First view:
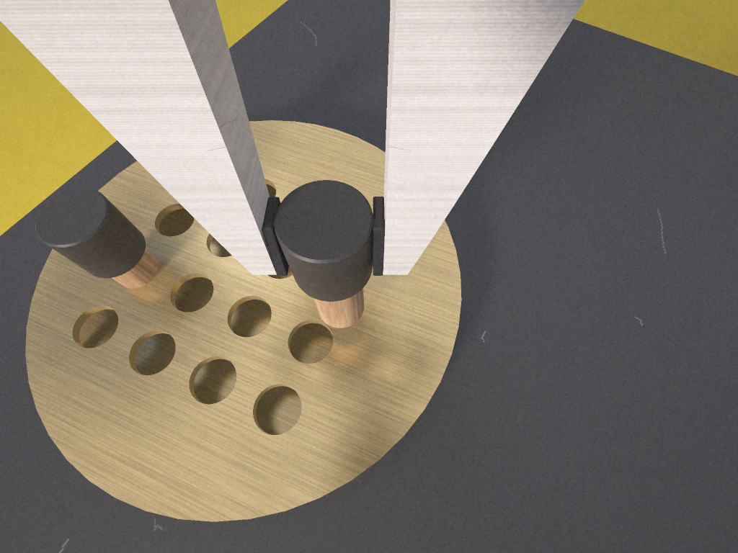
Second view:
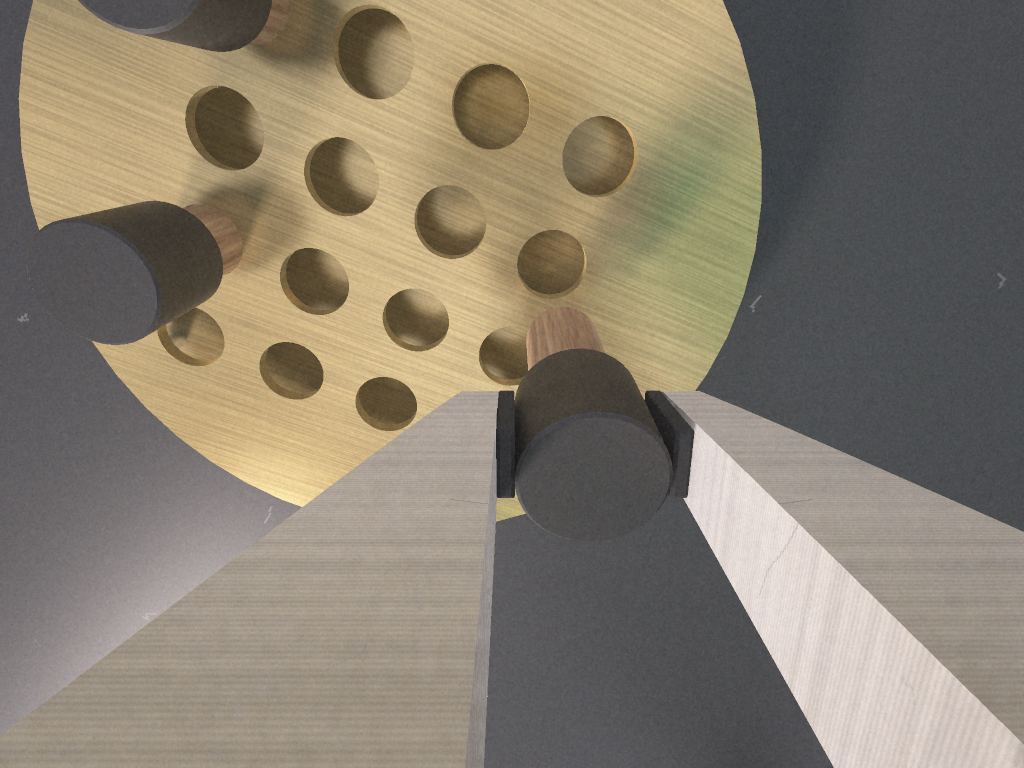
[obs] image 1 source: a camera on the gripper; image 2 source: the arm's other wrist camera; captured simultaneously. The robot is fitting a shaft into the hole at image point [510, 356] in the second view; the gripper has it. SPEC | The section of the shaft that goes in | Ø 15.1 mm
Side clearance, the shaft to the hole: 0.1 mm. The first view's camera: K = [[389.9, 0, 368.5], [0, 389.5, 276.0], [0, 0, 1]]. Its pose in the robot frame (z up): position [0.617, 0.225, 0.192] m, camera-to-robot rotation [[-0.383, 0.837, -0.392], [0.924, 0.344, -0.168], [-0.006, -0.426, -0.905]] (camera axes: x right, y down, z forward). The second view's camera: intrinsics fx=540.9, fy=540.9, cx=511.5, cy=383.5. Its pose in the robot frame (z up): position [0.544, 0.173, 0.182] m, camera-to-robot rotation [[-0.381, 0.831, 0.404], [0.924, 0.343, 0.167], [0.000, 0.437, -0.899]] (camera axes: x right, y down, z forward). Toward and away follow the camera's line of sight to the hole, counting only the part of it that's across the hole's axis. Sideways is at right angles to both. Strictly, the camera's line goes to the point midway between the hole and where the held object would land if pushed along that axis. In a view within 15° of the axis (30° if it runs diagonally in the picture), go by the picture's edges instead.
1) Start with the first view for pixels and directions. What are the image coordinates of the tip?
(340, 305)
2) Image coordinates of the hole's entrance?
(310, 341)
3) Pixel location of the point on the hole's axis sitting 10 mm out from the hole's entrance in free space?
(306, 332)
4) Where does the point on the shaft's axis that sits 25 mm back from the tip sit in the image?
(334, 271)
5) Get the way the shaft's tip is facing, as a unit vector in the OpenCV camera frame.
[0.01, 0.43, 0.90]
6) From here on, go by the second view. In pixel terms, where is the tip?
(561, 340)
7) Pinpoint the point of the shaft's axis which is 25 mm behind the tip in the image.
(573, 393)
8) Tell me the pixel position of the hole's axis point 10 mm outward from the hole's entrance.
(510, 374)
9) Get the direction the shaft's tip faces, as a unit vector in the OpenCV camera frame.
[0.00, -0.44, 0.90]
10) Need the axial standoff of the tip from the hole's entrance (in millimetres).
11
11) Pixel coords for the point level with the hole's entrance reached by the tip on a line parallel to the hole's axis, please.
(557, 322)
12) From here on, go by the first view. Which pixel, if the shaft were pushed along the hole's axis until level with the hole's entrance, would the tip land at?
(343, 317)
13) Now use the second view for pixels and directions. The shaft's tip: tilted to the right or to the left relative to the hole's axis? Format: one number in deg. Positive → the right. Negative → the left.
0
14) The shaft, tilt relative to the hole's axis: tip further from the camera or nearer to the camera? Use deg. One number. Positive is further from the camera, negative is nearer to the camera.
0
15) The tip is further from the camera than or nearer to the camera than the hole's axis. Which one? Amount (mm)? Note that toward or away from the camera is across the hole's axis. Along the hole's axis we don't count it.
7 mm nearer
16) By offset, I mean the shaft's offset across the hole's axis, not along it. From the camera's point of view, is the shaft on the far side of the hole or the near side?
The near side
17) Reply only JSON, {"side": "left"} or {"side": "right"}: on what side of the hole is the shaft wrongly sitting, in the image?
{"side": "right"}
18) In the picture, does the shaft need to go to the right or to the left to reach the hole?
It needs to go to the left.
